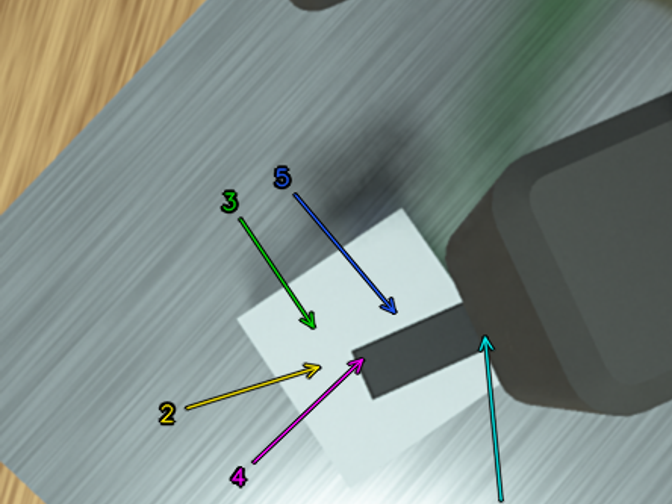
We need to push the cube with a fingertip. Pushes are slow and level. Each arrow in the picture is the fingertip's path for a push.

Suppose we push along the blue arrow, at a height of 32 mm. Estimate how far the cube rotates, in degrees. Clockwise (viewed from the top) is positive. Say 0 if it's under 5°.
22
